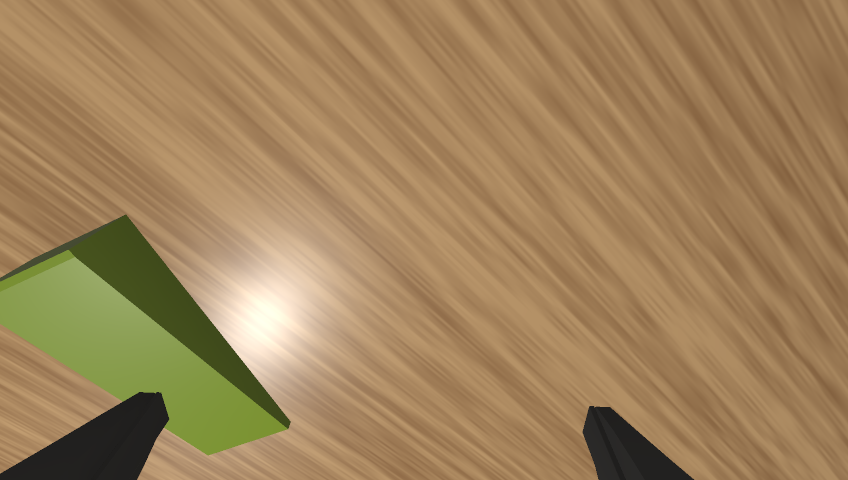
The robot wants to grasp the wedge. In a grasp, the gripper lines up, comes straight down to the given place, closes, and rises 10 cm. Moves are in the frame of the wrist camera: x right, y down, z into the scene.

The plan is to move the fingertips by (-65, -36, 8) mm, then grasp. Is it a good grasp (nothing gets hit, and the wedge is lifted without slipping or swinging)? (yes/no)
yes
